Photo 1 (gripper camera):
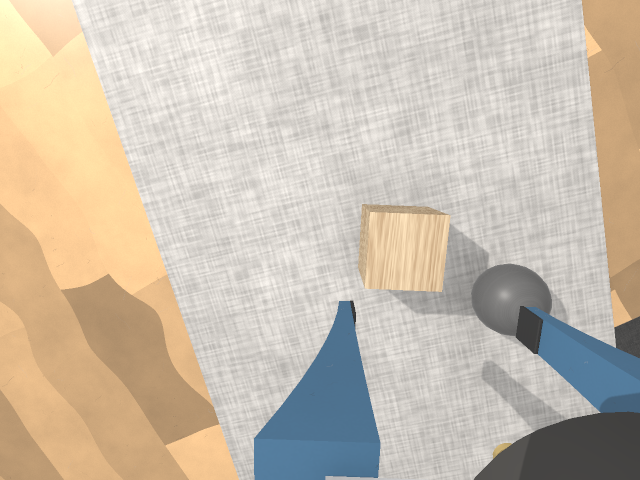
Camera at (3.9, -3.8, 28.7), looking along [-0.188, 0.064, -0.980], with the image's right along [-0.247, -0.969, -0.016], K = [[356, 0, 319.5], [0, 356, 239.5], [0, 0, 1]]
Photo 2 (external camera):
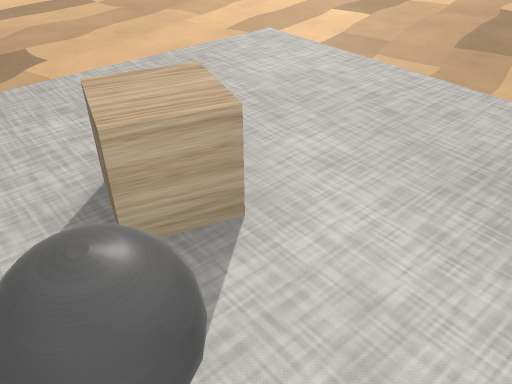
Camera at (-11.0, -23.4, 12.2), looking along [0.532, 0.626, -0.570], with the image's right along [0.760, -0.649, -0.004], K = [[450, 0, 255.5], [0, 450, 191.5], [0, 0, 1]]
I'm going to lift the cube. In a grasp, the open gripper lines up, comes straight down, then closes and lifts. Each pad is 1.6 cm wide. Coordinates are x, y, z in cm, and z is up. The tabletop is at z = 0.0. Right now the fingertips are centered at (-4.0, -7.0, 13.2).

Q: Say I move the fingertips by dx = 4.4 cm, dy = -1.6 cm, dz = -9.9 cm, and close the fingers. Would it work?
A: No.

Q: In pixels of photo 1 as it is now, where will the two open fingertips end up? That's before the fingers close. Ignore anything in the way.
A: (350, 197) and (457, 200)

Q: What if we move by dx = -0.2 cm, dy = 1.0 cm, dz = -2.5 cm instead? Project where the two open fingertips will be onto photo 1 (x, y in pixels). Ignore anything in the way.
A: (330, 305) and (473, 309)

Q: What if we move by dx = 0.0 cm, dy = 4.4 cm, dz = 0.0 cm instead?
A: (260, 337) and (422, 342)
